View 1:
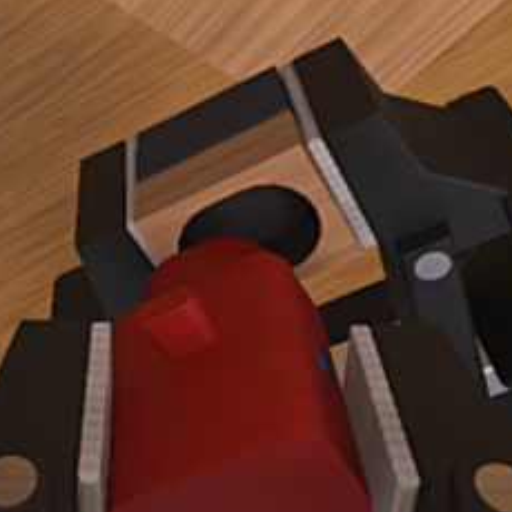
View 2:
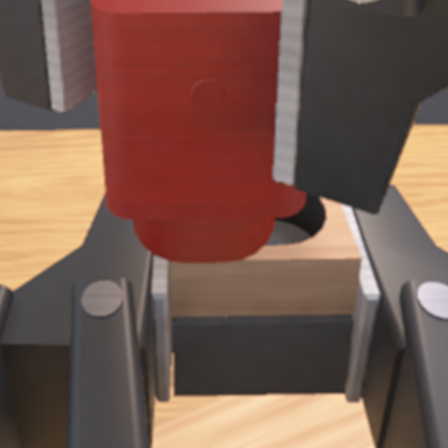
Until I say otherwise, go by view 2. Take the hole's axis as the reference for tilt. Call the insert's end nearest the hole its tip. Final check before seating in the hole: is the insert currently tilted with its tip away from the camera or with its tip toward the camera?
It is tilted with its tip 2° away from the camera.
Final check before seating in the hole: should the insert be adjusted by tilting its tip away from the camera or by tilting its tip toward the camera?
It should be adjusted by tilting its tip 2° toward the camera.
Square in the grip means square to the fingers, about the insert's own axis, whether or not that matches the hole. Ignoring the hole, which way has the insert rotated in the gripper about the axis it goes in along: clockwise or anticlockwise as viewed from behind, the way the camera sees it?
anticlockwise
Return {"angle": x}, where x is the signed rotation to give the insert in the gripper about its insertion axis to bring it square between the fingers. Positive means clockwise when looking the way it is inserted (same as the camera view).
{"angle": 30}
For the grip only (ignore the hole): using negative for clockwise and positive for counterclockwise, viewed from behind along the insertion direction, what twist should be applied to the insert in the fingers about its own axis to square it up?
-30°
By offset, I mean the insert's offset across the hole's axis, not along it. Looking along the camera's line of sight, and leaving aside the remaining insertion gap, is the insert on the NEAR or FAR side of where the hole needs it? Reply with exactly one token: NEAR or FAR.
NEAR
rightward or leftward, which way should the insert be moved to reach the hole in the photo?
rightward
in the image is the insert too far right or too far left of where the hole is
too far left
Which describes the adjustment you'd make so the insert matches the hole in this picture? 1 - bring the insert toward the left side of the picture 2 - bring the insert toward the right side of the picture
2
